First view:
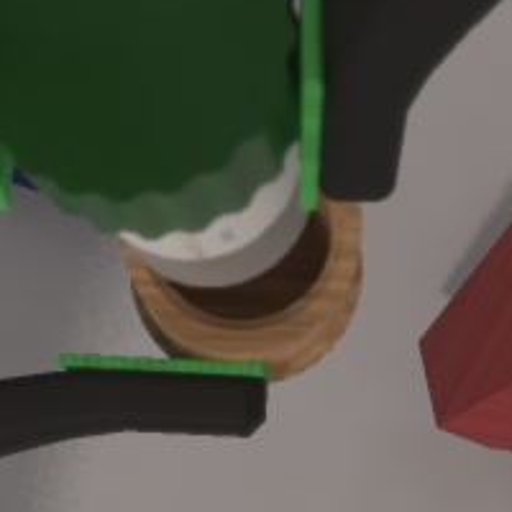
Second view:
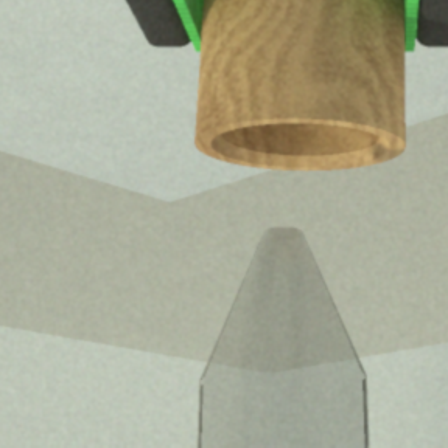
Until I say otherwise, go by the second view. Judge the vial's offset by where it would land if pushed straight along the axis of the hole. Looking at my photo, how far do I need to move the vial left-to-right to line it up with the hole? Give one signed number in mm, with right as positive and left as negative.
+2.0 mm
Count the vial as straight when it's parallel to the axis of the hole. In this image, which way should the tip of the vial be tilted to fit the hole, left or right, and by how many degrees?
Right, 2 degrees
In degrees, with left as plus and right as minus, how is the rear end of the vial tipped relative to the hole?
-2°
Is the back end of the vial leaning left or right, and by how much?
Right, 2°
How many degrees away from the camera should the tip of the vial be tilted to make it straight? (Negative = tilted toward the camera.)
-6°
